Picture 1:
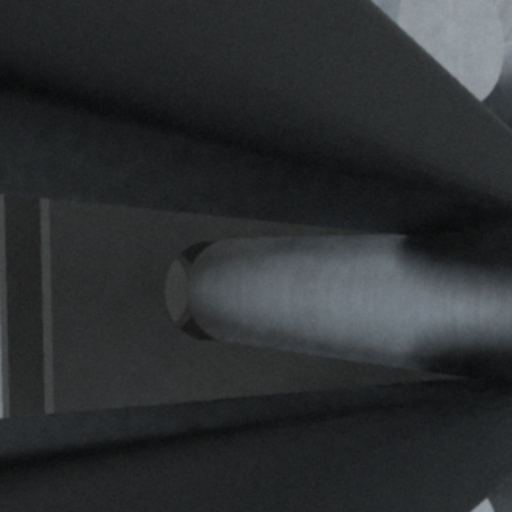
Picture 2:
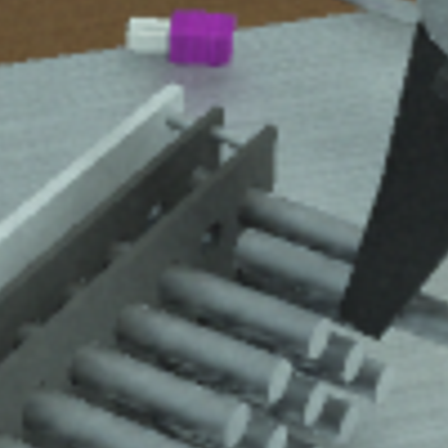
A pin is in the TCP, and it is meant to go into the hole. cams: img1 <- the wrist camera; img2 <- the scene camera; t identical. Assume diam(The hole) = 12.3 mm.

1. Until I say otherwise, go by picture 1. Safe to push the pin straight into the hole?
No. Shift the pin 2.5 mm further from the camera. Then guide it straight in.
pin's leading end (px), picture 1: (234, 290)
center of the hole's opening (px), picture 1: (213, 291)
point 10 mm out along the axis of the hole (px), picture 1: (252, 292)
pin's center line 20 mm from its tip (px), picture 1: (330, 296)
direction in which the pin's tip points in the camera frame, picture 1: [-0.61, -0.08, 0.79]
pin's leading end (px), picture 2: (244, 247)
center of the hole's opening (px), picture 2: (210, 243)
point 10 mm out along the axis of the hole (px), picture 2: (241, 254)
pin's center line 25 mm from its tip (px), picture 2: (324, 277)
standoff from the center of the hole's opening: 10.7 mm
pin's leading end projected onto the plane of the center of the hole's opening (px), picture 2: (211, 235)
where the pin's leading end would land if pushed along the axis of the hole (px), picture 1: (193, 289)
